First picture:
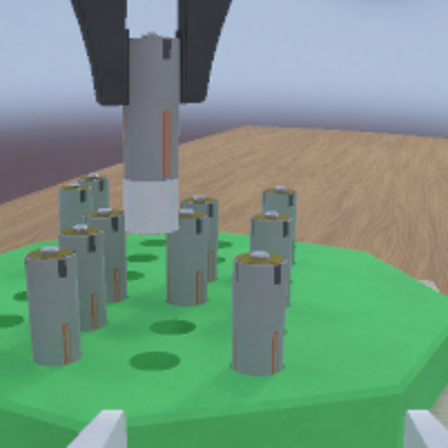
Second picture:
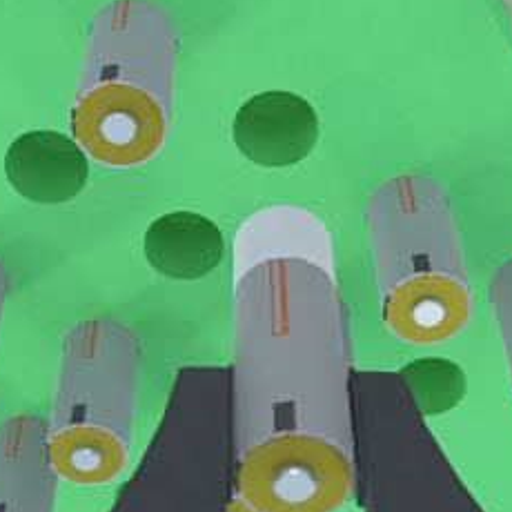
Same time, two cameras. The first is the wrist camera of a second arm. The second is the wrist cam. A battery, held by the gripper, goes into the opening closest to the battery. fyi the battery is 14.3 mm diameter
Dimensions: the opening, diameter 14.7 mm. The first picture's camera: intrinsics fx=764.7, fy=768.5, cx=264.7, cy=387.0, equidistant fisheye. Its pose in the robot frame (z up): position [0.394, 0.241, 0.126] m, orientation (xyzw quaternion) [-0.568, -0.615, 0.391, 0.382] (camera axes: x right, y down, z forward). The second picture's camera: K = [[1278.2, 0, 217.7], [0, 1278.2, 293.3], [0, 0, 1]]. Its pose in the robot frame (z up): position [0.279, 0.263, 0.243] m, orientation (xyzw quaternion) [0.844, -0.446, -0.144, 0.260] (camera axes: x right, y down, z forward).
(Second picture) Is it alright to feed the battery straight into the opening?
Yes. It's lined up and straight, so slide it straight in.
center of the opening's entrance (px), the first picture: (154, 360)
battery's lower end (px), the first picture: (151, 229)
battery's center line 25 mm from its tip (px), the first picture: (150, 135)
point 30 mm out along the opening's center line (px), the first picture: (152, 255)
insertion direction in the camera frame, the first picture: [-0.03, 0.92, 0.40]
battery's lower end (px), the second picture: (282, 245)
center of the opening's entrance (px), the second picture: (275, 129)
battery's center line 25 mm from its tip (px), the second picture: (287, 348)
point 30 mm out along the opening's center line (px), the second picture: (280, 221)
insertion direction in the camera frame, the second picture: [0.01, -0.57, 0.82]
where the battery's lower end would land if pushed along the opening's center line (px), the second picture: (275, 129)
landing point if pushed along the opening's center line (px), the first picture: (154, 360)
